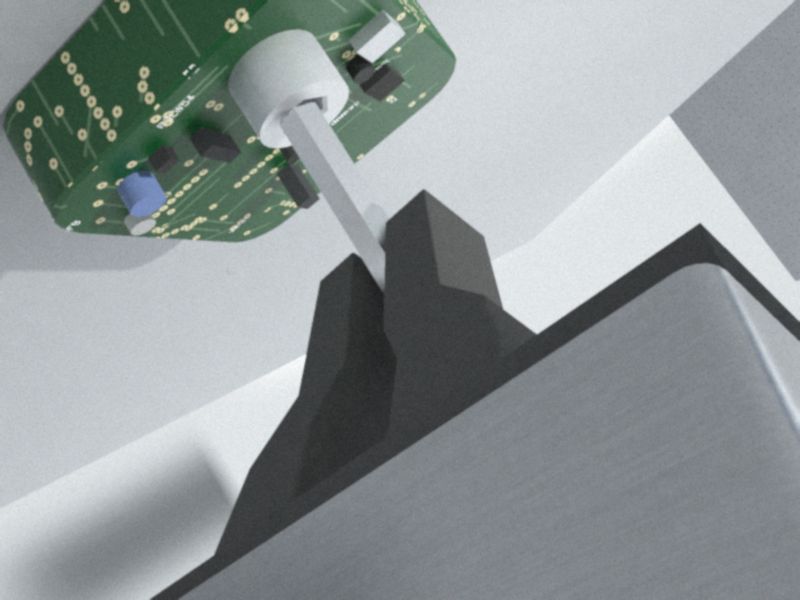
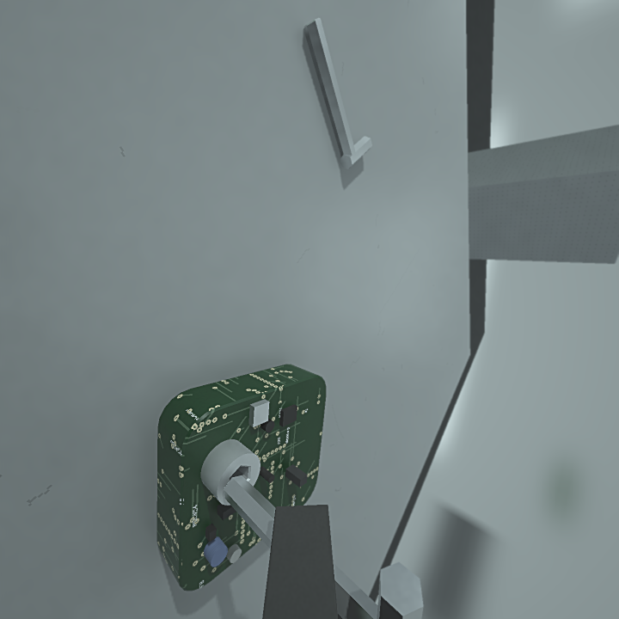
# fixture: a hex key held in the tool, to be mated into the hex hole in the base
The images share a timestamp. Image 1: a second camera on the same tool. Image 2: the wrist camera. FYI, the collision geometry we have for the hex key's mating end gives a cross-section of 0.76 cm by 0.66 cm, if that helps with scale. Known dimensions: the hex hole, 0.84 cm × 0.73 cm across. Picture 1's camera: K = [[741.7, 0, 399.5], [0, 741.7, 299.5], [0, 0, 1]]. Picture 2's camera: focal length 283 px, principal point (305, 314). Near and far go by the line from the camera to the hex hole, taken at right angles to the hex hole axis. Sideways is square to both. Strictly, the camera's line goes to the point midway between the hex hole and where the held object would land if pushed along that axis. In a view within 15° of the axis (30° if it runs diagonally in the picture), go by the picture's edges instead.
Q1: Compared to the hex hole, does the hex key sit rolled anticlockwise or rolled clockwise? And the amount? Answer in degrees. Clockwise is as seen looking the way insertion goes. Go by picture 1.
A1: 11° anticlockwise
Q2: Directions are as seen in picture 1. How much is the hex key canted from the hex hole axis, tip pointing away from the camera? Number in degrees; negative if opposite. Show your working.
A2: Tip at (298, 115)
20 mm back along its center line: (363, 220)
If it were straight, that would be at (365, 218)
The difference has a component of 0.2 px further from the camera
At about 1.88 px/mm, that's 0.2 / 1.88 = 0.1 mm
Its rear end leans asin(0.1 / 20) = 0° that way
Answer: 0
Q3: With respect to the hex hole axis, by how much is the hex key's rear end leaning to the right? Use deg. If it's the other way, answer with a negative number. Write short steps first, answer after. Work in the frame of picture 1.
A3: Tip at (298, 115)
20 mm back along its center line: (363, 220)
If it were straight, that would be at (365, 218)
The difference has a component of 2.4 px to the left
At about 6.55 px/mm, that's 2.4 / 6.55 = 0.4 mm
Its rear end leans asin(0.4 / 20) = 1° that way, so its tip points to the right
Answer: -1
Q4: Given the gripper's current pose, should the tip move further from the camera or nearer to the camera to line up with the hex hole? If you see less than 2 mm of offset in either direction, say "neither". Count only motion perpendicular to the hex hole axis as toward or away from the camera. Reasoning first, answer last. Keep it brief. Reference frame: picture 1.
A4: Picture 1: tip at (298, 115), hex hole at (305, 115)
Picture 2: tip at (232, 485), hex hole at (240, 478)
Let g be the gap along the axis, d the offset away from picture 1's camera, and s the offset to the right in picture 1
s ≈ -1.0 mm
In picture 1 it looks -0.5 mm out along the axis: 0.9 g + 0.43 d = -0.5
In picture 2 it looks 2.8 mm across the axis (down is positive): -0.59 d - 0.8 s = 2.8
Solving: g = 1.1 mm, d = -3.4 mm
Answer: further
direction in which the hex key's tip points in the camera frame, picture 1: [-0.52, -0.84, 0.17]
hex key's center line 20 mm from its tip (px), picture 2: (275, 529)
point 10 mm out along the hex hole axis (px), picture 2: (259, 496)
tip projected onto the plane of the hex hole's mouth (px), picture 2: (230, 483)
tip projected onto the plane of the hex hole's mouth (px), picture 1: (294, 110)
